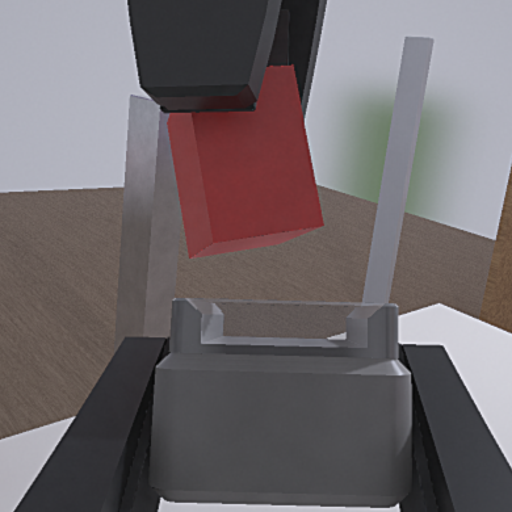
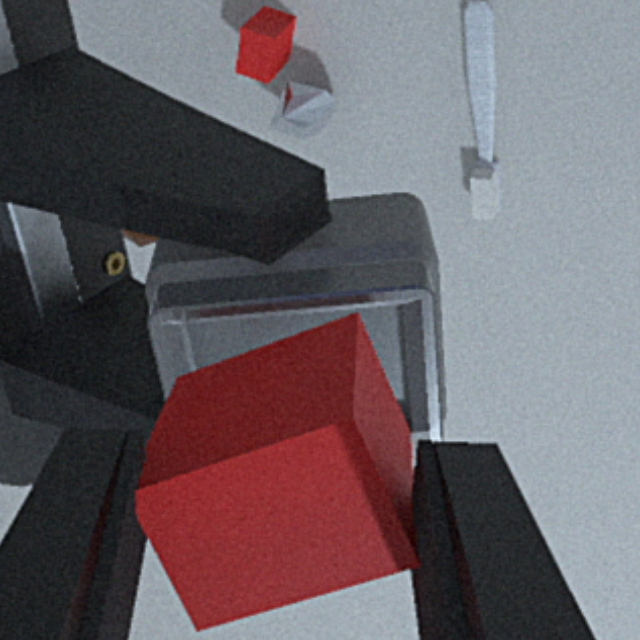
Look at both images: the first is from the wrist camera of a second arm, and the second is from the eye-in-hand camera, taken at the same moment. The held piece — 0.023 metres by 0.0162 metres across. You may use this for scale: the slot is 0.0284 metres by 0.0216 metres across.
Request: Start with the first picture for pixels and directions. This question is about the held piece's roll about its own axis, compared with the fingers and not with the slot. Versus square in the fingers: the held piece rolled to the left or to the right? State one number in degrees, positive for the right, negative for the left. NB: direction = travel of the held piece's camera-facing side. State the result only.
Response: 25
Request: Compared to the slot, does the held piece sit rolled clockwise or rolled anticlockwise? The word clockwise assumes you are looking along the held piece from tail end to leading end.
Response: anticlockwise
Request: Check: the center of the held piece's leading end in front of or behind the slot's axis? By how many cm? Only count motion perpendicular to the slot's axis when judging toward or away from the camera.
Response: 0.01 cm in front
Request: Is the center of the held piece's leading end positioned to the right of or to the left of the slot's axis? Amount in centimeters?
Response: 0.57 cm left
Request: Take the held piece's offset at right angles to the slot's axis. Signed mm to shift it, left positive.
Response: -5.7 mm
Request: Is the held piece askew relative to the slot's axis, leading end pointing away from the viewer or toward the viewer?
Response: away
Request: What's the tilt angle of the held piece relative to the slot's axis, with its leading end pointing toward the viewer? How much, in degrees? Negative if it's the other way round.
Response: -3
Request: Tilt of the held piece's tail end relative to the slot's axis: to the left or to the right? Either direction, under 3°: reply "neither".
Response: left
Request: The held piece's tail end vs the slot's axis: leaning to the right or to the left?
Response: left
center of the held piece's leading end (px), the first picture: [250, 243]
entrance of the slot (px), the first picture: [285, 303]
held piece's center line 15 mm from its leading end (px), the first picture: [234, 151]
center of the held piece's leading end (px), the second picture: [293, 404]
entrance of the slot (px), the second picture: [300, 392]
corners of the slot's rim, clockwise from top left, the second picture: [178, 333], [406, 312], [416, 447], [206, 464]
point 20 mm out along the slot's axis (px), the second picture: [300, 509]
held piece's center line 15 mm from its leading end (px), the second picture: [280, 474]
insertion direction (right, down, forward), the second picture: [0.03, -0.47, 0.88]
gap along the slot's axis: 0.91 cm
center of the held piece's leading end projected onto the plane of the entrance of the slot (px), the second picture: [293, 357]
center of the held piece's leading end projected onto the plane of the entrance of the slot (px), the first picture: [248, 302]
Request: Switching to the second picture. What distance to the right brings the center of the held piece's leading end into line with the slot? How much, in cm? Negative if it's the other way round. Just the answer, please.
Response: 0.09
